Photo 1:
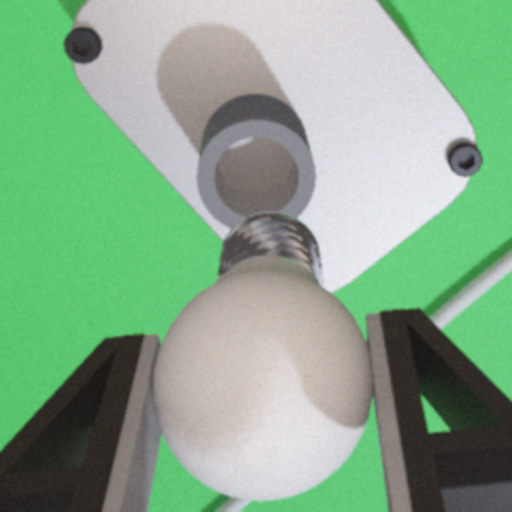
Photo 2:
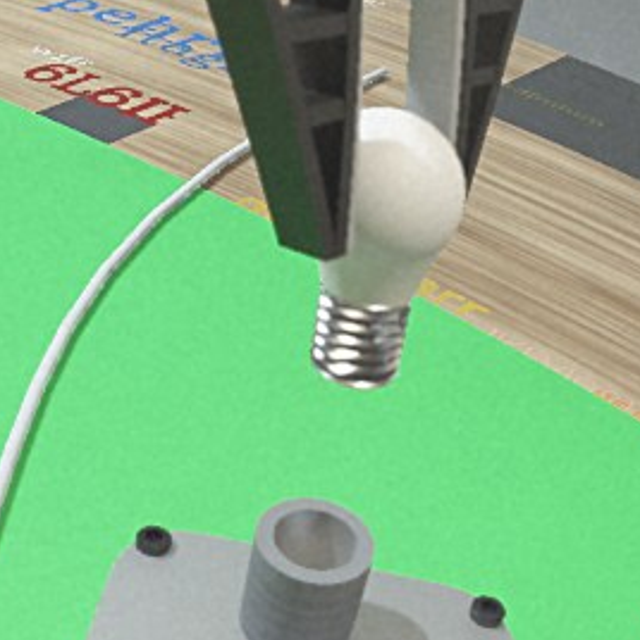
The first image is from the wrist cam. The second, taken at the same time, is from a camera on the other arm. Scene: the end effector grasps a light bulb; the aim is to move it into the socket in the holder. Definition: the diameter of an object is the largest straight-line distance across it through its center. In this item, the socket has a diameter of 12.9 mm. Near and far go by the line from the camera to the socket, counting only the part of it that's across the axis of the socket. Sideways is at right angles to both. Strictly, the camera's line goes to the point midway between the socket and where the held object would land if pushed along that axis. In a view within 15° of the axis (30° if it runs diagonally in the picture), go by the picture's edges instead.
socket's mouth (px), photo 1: (256, 177)
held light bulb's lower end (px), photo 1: (271, 255)
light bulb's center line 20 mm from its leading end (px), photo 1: (266, 351)
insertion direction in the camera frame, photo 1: [-0.10, -0.23, 0.97]
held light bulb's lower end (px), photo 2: (353, 367)
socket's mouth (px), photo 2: (315, 539)
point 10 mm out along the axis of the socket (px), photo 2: (327, 488)
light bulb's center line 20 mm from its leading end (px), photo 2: (377, 226)
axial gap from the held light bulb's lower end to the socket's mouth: 32 mm
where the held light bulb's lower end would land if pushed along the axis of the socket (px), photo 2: (313, 545)
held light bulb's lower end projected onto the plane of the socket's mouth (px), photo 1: (264, 172)
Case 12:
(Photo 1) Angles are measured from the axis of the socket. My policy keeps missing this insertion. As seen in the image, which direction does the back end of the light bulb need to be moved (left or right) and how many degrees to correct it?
Right, 4 degrees
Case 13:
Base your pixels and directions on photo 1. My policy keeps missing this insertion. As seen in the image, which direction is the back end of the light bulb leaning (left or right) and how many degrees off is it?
Left, 4 degrees
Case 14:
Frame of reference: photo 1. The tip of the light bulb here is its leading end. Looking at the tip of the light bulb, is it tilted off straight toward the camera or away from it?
Toward
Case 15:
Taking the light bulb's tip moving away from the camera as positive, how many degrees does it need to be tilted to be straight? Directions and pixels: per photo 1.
4°
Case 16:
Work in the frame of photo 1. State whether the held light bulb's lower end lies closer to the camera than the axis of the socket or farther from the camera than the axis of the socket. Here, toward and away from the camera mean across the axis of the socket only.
closer
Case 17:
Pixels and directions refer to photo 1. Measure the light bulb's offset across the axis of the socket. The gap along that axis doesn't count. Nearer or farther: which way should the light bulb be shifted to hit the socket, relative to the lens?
Farther
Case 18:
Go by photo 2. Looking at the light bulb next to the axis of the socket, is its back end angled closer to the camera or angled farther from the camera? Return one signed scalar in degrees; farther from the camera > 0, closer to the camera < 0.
5
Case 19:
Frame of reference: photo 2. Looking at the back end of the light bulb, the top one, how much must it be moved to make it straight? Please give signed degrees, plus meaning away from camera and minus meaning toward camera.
-5°
